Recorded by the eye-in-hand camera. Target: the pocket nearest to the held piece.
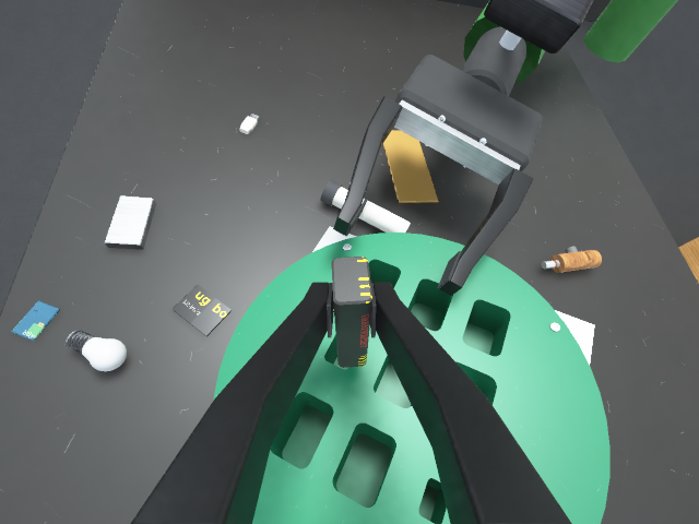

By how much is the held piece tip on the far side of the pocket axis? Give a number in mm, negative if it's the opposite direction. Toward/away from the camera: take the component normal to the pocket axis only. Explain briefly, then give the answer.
Leading end at (351, 347), pocket at (344, 347)
Gap along the axis ≈ 12.4 mm
Pushed straight in, it lands at (351, 355)
Its miss has a component of 8.6 px nearer to the camera
Scale that way ≈ 1.67 px/mm
Offset = 8.6 / 1.67 = 5.1 mm
So: -5.1
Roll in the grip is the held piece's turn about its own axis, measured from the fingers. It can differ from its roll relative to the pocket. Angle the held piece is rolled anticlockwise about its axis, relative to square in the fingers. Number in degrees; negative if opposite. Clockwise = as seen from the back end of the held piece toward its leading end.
4
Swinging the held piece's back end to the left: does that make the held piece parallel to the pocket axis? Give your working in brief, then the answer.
Leading end at (351, 347)
50 mm back along its center line: (351, 301)
If it were straight, that would be at (348, 306)
The difference has a component of 3.2 px to the right
At about 2.28 px/mm, that's 3.2 / 2.28 = 1.4 mm
Its back end leans asin(1.4 / 50) = 2° that way, so its leading end points to the left
So: yes
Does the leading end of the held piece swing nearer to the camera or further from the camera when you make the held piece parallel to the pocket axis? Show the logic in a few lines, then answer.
If it were straight, the held piece would be seen about 21° from end-on
It's seen about 23° from end-on
Its back end leans 23 - 21 = 2° further from the camera, so its leading end points nearer to the camera
So: further
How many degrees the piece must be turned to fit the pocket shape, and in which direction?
30° clockwise
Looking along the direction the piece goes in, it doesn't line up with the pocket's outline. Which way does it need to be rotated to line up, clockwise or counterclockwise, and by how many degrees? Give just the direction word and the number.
clockwise 30
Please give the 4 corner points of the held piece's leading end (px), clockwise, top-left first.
(337, 330), (361, 329), (365, 365), (339, 366)
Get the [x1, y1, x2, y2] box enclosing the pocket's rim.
[322, 324, 365, 371]
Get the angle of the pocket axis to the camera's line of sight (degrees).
21°
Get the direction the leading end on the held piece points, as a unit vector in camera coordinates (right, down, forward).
[0.00, 0.60, 0.80]
